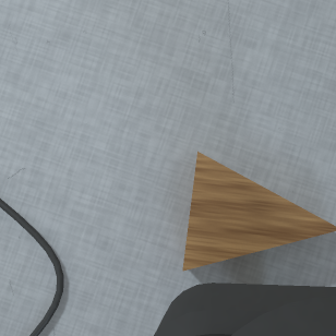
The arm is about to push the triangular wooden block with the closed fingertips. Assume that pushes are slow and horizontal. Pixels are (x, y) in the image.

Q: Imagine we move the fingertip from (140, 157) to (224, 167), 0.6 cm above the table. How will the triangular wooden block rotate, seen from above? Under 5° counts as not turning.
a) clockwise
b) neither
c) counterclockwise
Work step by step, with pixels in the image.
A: In the image, it goes mostly right.
The center of mass is at (239, 217).
The push's line passes above the center of mass.
Pushing right, above the center of mass, turns it clockwise.
Answer: a
